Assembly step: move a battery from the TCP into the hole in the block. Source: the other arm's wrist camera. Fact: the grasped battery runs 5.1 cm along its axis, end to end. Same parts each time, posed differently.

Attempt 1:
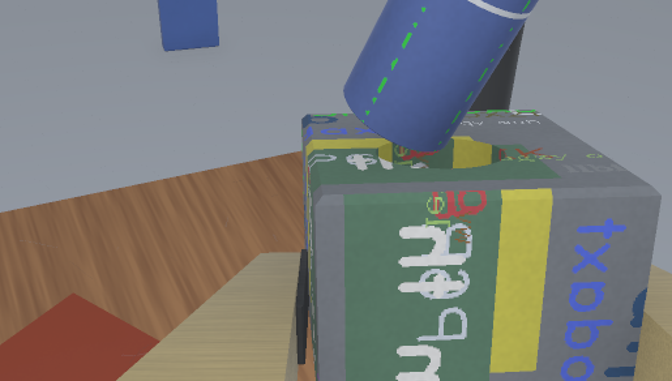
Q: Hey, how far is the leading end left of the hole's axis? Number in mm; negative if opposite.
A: 6
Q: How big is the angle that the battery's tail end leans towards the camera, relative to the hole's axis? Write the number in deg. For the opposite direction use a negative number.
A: 17
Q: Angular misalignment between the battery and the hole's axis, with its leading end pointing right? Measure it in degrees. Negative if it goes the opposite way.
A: -27
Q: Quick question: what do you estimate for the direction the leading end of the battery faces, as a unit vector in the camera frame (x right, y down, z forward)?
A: [-0.43, 0.66, 0.62]

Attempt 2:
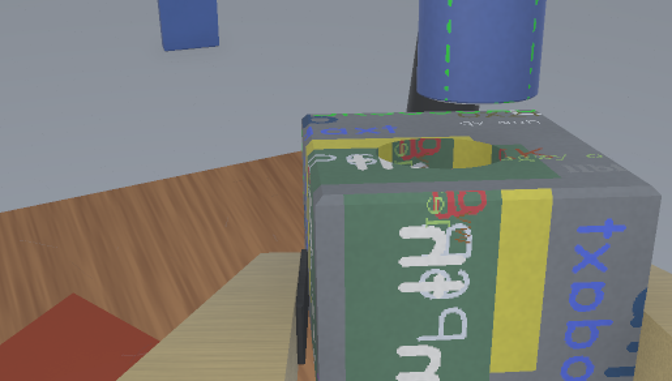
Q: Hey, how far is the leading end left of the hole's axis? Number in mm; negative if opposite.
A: -4
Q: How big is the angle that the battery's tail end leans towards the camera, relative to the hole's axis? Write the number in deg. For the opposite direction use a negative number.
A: 1
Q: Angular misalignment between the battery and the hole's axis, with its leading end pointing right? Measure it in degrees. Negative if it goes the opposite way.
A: 0
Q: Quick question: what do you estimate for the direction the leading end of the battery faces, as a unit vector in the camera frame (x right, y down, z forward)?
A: [0.00, 0.90, 0.43]

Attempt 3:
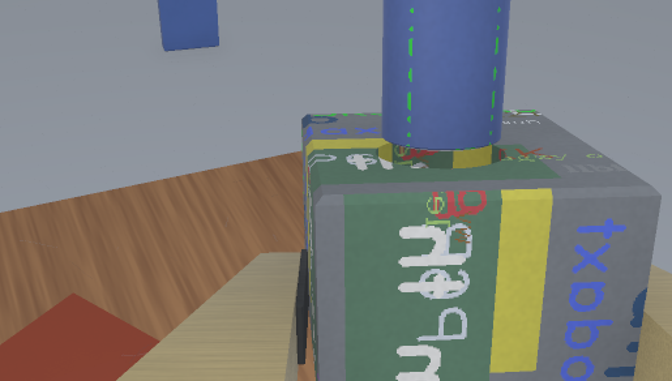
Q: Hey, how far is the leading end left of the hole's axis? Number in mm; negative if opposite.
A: 0
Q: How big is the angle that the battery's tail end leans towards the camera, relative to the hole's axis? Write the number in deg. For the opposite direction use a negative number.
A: 0
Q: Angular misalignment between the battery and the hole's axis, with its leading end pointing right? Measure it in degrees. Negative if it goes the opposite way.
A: 0
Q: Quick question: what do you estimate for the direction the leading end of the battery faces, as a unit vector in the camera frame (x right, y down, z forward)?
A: [0.00, 0.91, 0.41]

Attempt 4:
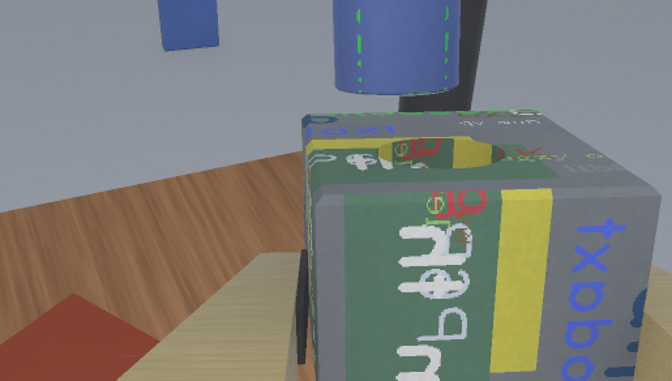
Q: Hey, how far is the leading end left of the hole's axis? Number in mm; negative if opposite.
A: 5
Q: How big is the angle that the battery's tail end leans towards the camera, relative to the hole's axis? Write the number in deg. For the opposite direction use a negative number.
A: -2
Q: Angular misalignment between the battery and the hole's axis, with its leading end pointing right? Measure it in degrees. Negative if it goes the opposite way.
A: 1
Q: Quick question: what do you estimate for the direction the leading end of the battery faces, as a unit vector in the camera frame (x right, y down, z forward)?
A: [0.02, 0.92, 0.39]

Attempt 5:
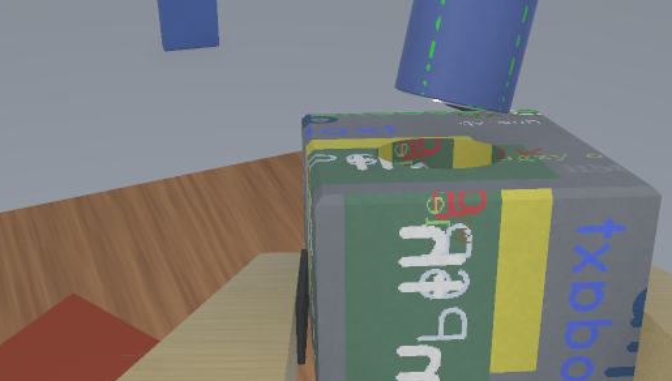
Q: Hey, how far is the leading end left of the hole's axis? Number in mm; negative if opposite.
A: -1
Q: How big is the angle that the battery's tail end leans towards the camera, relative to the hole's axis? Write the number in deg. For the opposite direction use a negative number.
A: -8
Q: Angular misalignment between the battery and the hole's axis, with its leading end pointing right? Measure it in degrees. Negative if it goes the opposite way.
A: -11
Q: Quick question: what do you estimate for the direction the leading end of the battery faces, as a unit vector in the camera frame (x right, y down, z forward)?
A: [-0.20, 0.93, 0.30]

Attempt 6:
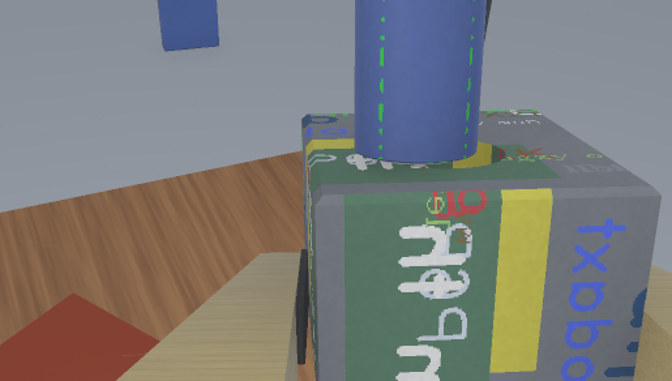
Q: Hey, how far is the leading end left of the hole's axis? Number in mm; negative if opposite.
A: 3
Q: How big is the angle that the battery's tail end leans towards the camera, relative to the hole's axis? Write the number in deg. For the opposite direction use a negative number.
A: -1
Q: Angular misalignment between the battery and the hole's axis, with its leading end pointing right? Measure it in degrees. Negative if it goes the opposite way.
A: 0
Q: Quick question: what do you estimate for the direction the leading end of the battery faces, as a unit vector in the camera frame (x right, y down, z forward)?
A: [0.00, 0.92, 0.40]

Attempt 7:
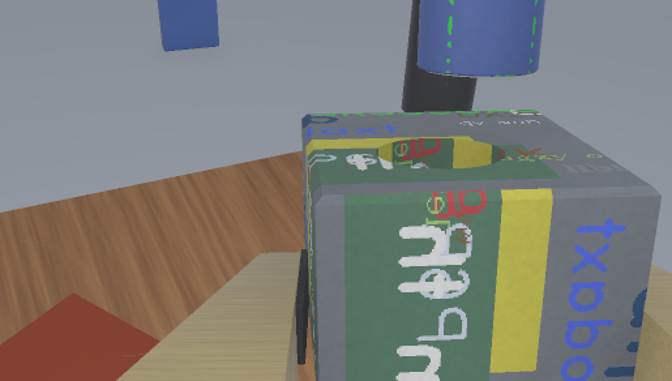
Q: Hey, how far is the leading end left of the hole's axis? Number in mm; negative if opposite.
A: -4
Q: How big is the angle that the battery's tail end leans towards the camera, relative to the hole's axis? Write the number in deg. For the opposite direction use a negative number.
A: -1
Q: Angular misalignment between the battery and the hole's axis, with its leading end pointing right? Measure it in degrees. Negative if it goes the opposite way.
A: -1
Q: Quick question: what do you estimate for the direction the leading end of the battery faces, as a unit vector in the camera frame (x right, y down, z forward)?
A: [-0.01, 0.91, 0.40]

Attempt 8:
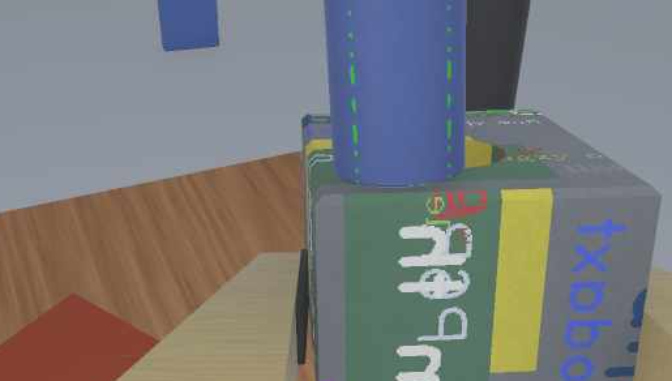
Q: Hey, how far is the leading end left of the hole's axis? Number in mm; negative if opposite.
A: 5
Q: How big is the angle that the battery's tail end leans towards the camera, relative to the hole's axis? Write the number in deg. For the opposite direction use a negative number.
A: 0
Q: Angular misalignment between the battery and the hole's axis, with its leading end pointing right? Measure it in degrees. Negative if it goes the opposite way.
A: 3
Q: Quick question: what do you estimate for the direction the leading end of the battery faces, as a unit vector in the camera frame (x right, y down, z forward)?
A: [0.05, 0.91, 0.40]
